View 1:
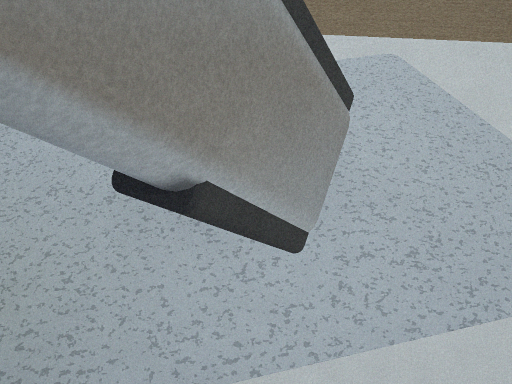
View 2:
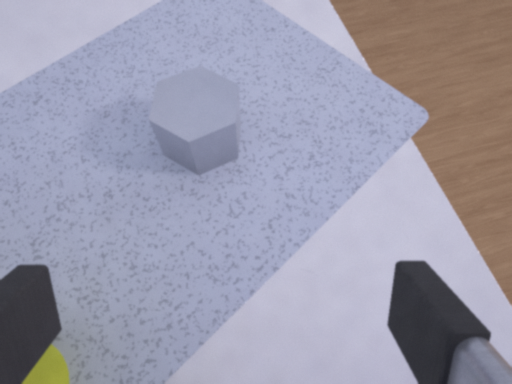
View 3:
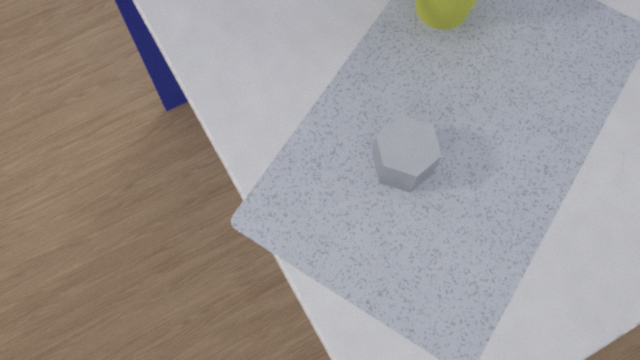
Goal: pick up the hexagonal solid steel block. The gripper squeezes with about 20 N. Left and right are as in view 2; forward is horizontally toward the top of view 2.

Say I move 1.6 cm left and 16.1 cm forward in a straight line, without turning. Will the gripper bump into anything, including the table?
No
